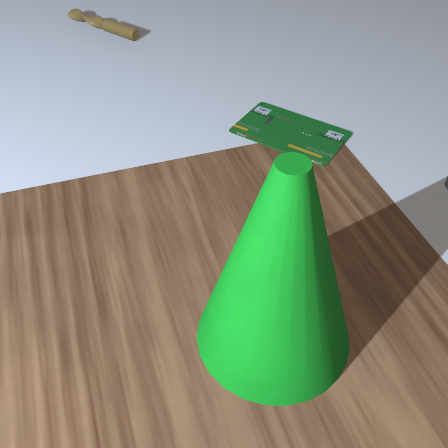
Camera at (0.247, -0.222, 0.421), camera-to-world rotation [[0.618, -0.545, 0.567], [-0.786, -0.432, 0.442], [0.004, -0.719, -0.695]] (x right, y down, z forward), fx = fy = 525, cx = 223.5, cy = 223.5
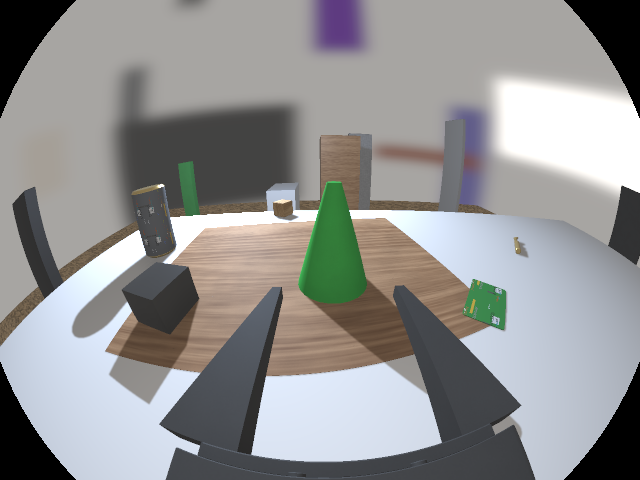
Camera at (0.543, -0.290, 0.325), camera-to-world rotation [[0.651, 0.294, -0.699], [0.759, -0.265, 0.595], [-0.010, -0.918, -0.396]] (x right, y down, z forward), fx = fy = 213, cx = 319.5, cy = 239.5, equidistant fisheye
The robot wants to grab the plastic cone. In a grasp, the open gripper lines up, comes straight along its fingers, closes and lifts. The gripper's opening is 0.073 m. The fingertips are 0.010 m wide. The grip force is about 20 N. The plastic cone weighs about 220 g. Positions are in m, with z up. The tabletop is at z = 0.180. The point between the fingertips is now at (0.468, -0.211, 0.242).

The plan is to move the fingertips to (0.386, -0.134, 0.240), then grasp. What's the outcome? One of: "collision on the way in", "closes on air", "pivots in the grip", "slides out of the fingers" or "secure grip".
secure grip
